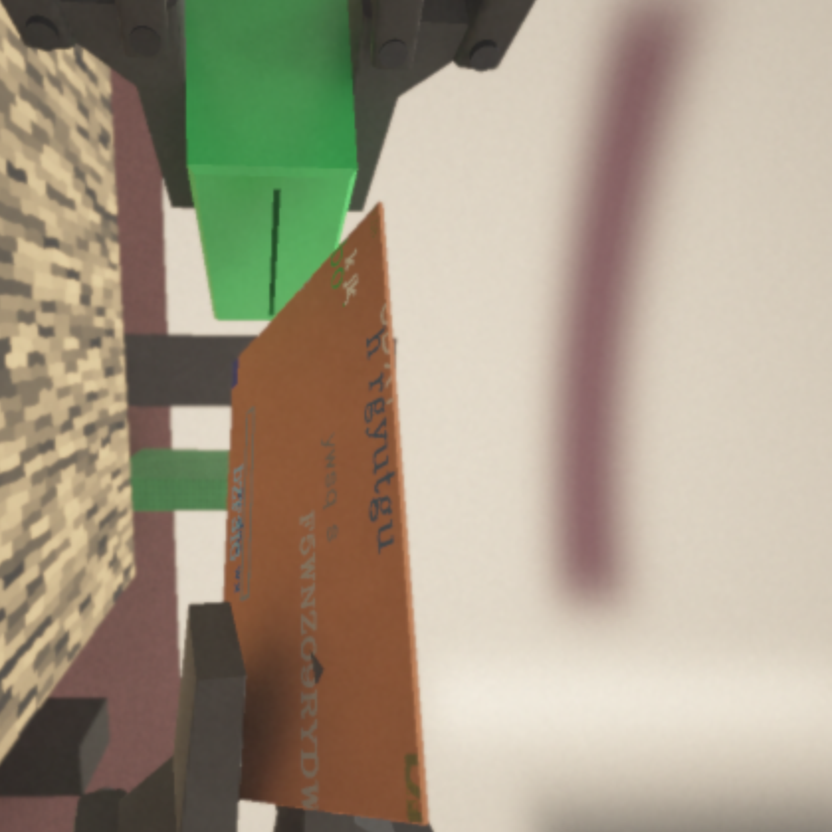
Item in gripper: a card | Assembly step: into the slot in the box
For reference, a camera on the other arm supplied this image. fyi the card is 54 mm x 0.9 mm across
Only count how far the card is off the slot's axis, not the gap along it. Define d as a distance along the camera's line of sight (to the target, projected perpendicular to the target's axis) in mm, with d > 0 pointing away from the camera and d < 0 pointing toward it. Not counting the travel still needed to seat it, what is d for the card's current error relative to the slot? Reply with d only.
-14.5
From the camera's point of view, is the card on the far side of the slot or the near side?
The near side
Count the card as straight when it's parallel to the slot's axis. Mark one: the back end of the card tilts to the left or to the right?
left
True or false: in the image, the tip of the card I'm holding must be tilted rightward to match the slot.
False
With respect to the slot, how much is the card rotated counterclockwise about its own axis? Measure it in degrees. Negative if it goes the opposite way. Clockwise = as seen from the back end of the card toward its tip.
-27
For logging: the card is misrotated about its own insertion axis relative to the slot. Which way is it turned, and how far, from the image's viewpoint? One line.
clockwise 27 degrees
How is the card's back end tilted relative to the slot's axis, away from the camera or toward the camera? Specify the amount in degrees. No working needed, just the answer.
Toward, 14°
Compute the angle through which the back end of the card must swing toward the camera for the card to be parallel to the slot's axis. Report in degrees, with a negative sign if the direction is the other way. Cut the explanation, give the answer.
-14
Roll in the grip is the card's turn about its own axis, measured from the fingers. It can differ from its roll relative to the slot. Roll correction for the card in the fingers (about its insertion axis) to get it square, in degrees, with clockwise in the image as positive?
-18°
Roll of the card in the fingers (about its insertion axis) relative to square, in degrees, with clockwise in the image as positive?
18°
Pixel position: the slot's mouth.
(273, 264)
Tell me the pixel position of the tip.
(295, 295)
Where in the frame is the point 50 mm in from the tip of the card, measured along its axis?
(295, 551)
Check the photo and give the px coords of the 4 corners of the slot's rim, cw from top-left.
(273, 192), (280, 192), (273, 314), (268, 314)
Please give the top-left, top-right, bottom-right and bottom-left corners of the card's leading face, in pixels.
(373, 205), (378, 208), (239, 360), (235, 359)
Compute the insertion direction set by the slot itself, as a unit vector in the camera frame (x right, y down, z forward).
[-0.05, -0.98, 0.17]
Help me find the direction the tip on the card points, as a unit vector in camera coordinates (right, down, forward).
[-0.02, -0.92, 0.39]
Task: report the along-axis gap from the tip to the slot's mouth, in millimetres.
13.9 mm
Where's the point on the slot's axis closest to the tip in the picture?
(275, 326)
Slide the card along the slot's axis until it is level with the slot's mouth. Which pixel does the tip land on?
(292, 228)
